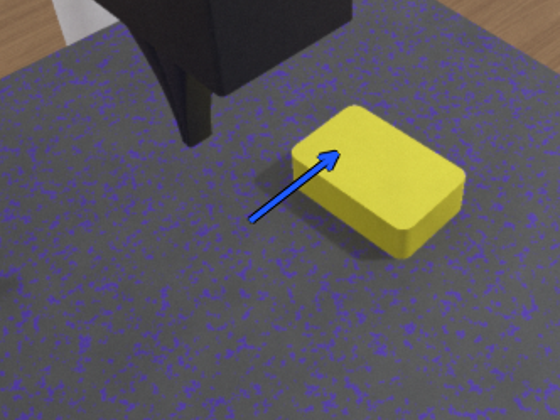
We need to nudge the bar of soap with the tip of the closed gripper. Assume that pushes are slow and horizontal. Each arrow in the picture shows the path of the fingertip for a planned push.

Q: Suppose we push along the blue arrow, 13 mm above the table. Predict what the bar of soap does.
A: It slides, and turns clockwise by about 30° (seen from above).
